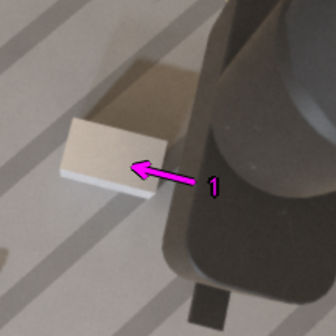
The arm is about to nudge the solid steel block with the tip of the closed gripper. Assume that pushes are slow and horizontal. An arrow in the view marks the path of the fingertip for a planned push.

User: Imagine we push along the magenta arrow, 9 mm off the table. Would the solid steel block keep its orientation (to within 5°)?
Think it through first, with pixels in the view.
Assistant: The push goes from (192, 181) to (134, 167).
In the view, it goes mostly left.
The center of mass is at (112, 159).
The push's line passes through the center of mass.
Pushing left, through the center of mass, slides it with almost no turn.
Answer: Yes
